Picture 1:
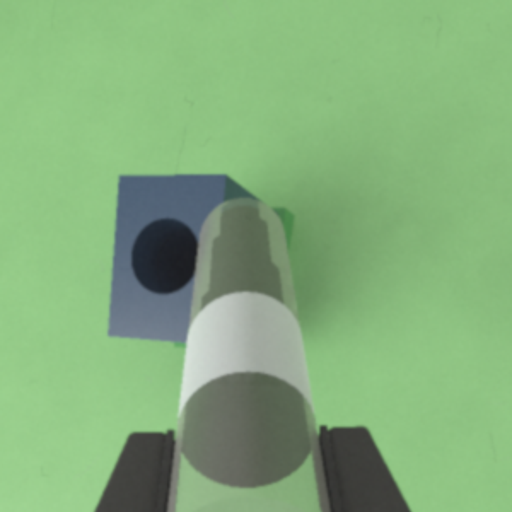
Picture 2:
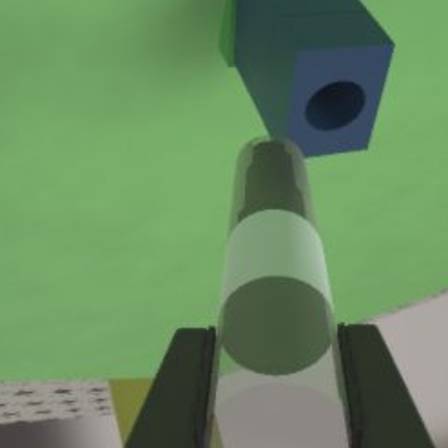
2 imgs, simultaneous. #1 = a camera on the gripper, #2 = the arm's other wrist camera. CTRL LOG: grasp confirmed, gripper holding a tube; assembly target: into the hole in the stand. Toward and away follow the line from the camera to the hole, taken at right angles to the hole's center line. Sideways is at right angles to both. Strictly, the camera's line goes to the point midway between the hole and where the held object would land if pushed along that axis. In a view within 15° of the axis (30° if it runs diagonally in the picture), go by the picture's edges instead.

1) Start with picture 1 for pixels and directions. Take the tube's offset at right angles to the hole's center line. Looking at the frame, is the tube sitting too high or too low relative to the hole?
Too high
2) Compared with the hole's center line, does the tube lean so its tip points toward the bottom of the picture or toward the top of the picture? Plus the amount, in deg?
Up, 18.5°
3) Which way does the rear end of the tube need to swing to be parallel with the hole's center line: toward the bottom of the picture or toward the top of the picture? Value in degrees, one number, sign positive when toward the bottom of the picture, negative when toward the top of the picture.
-18.5
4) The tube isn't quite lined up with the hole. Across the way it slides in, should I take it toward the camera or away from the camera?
away
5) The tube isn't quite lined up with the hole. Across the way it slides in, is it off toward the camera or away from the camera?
toward
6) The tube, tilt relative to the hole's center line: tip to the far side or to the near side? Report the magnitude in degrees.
Far side, 26.9°
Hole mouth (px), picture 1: [164, 256]
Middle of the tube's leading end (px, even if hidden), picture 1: [241, 239]
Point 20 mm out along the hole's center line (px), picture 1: [137, 247]
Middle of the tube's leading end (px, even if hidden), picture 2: [270, 167]
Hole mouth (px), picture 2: [335, 106]
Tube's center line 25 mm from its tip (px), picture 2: [272, 195]
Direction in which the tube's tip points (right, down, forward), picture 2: [0.09, -0.57, 0.82]
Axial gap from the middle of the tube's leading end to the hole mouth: 22.1 mm
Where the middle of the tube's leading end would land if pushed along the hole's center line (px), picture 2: [250, 122]
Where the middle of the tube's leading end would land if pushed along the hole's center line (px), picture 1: [263, 251]
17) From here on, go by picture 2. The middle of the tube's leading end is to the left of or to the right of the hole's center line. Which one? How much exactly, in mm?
Left, 28.5 mm
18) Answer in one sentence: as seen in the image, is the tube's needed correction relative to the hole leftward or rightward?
Its needed correction is rightward.
